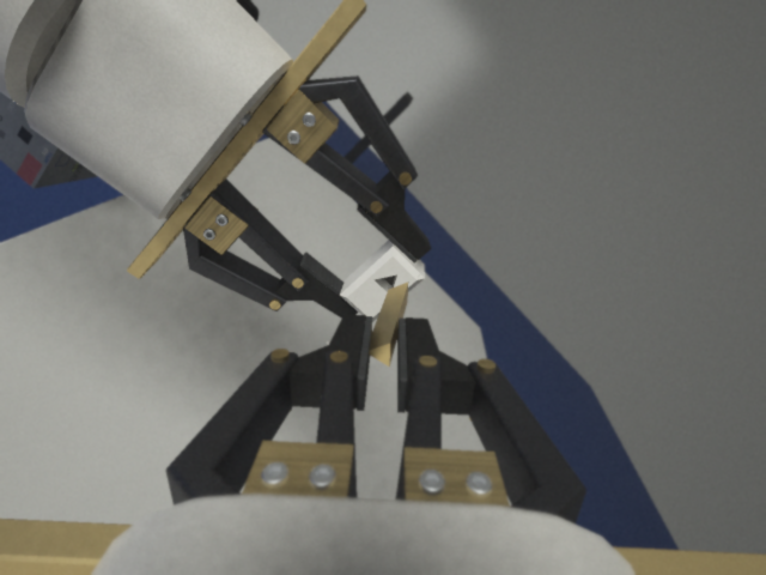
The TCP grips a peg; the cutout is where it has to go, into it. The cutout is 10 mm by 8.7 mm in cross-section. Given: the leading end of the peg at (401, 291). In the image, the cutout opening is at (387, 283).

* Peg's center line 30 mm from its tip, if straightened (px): (399, 332)
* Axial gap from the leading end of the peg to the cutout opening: 12 mm
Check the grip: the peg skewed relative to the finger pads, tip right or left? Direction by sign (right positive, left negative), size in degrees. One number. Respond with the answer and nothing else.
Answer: 9
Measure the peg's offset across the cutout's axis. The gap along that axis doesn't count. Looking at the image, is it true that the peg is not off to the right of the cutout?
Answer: No
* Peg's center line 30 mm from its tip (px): (387, 336)
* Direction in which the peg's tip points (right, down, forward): [0.17, -0.46, 0.87]
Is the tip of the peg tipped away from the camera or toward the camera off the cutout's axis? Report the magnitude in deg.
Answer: Toward, 4°
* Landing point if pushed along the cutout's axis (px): (402, 278)
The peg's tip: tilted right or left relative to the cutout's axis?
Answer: Right
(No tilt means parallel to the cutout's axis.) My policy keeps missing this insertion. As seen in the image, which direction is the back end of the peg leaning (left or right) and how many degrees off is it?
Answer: Left, 7 degrees
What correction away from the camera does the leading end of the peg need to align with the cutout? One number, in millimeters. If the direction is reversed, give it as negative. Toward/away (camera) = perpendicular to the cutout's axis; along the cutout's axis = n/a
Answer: 3
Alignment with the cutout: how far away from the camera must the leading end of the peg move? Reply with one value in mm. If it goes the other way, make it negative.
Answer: 3
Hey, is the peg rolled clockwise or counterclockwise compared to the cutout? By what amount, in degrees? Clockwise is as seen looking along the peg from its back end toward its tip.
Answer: Counterclockwise, 14°
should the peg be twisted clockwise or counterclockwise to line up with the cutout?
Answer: clockwise
